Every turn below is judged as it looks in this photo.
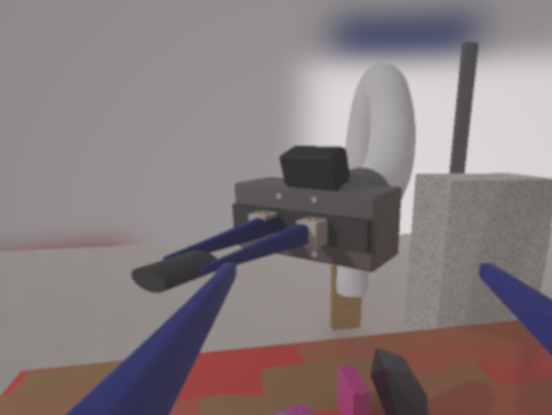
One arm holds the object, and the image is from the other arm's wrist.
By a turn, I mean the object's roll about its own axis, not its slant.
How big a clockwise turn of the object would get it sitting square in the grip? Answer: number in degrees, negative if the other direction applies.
-1
